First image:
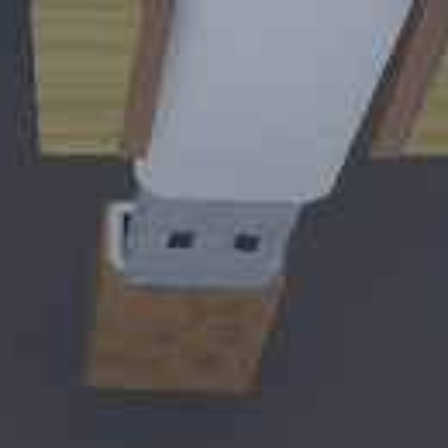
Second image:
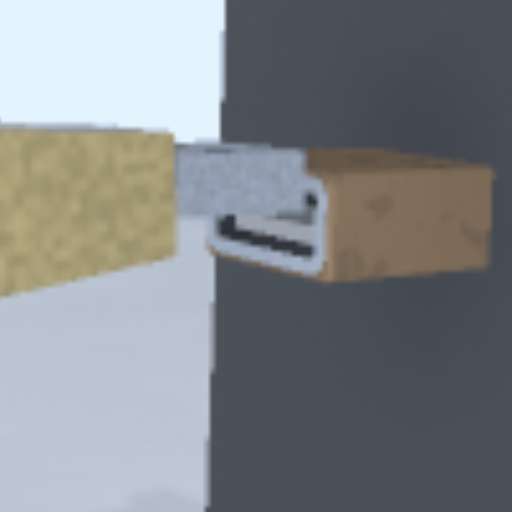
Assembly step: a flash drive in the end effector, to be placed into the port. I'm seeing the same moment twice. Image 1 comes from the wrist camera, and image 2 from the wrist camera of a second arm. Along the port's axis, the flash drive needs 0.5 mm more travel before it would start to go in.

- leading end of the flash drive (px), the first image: [196, 265]
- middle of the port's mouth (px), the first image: [194, 238]
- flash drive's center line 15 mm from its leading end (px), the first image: [241, 131]
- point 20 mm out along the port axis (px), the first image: [241, 49]
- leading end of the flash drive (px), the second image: [261, 175]
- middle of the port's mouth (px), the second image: [264, 215]
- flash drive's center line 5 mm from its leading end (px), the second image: [204, 177]
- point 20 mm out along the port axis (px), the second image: [29, 230]
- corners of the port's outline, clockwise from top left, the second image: [218, 174], [317, 193], [314, 259], [216, 236]
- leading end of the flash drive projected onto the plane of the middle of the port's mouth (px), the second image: [266, 175]
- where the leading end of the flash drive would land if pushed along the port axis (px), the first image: [195, 268]
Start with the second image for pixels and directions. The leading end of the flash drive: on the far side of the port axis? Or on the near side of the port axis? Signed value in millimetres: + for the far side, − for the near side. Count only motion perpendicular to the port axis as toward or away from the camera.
-0.4
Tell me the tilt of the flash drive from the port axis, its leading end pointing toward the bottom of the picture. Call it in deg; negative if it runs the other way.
0
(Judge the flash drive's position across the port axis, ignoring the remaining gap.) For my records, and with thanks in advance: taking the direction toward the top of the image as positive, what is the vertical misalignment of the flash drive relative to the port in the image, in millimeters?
+3.0 mm
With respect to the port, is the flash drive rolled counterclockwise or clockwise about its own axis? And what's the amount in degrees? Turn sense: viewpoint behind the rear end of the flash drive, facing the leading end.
2 degrees counterclockwise
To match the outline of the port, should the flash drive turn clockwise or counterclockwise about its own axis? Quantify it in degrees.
2 degrees clockwise
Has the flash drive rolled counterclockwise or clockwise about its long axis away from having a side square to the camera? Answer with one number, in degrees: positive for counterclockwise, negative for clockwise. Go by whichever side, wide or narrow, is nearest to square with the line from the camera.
-5
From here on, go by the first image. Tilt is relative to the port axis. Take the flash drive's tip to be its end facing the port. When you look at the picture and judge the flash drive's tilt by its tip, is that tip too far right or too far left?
The tip is too far left.
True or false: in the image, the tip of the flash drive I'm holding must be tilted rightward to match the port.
True
